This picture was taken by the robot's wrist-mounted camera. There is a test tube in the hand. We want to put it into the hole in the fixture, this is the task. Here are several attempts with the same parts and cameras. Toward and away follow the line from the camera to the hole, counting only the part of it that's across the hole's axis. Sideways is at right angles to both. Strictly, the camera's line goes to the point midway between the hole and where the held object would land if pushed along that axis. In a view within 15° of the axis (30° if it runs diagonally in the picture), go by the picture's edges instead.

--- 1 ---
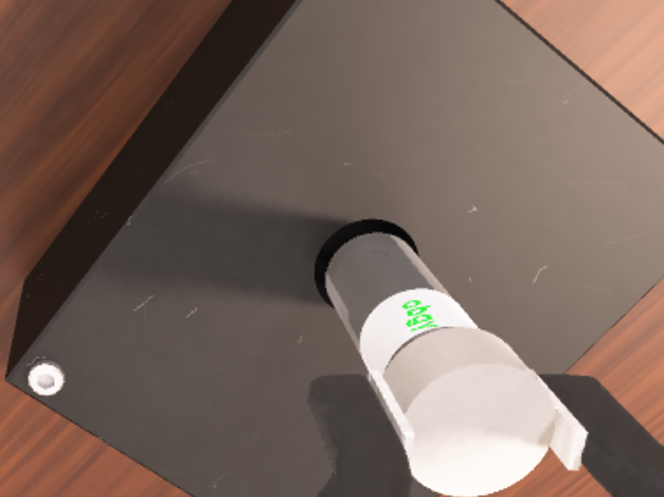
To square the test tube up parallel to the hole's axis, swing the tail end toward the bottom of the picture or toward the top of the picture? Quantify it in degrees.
0 degrees

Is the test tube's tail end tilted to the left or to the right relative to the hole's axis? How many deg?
0 degrees

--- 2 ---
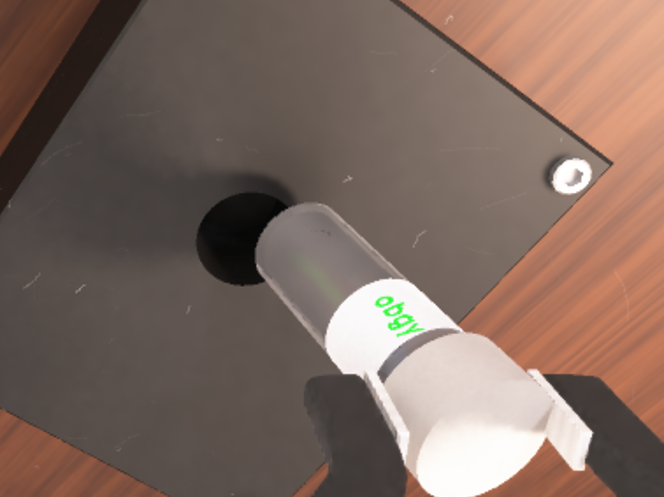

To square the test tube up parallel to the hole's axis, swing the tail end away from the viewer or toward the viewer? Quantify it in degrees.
11 degrees toward

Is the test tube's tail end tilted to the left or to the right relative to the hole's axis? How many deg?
14 degrees right

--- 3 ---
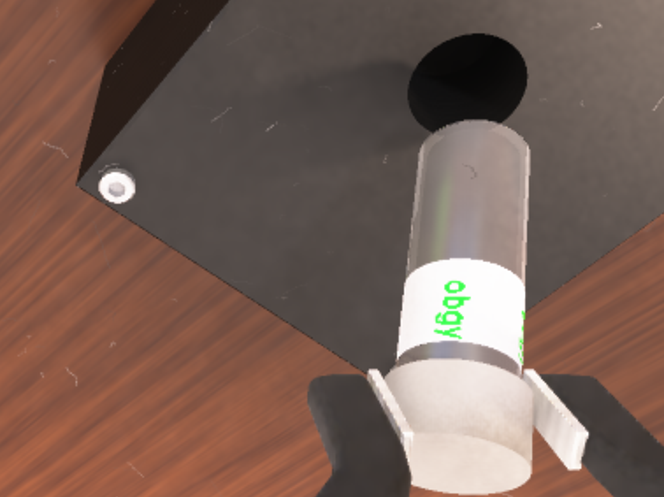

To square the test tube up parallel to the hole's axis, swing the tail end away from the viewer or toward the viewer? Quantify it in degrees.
14 degrees toward

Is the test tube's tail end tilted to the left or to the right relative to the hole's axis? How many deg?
17 degrees left

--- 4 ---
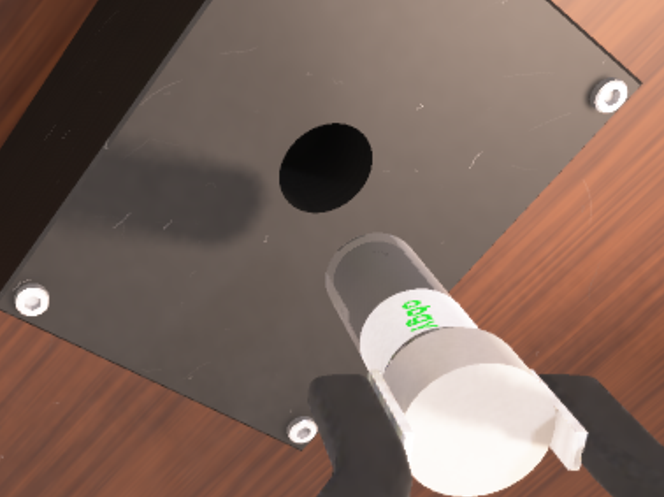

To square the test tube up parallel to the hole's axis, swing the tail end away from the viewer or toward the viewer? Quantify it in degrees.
14 degrees away

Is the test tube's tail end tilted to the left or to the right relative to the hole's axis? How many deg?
2 degrees left

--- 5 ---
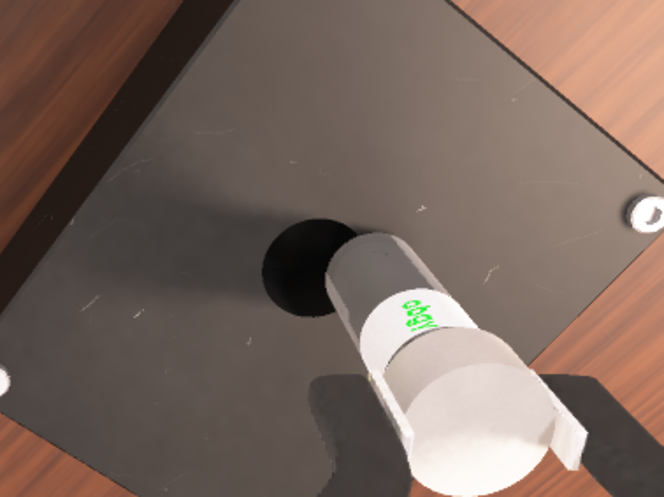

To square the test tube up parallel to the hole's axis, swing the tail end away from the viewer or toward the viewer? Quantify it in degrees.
0 degrees

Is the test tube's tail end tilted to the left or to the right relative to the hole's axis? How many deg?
0 degrees

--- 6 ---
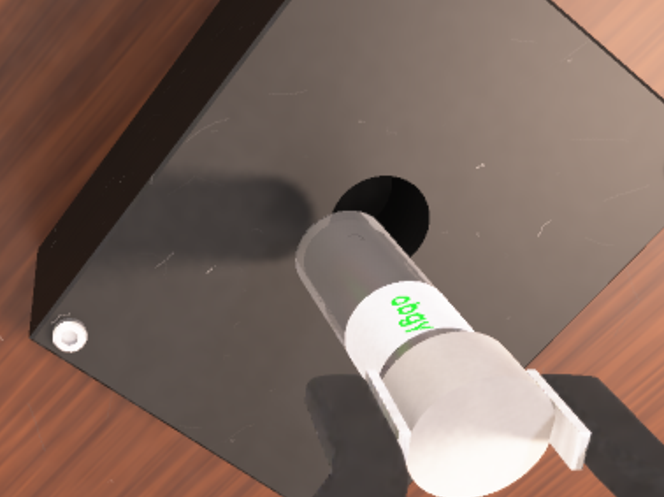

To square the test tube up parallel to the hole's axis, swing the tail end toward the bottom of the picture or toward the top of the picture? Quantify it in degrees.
6 degrees up

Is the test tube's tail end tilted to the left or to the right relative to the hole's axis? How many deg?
6 degrees right

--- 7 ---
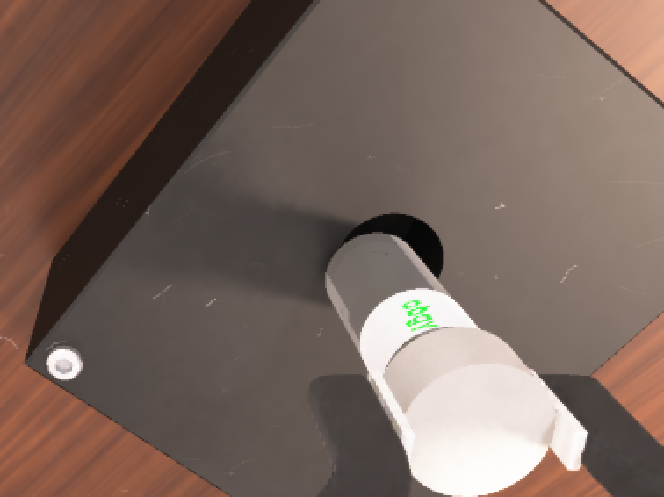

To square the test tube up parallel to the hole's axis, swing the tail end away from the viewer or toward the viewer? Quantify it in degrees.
0 degrees

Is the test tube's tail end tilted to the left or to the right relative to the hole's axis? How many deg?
4 degrees right
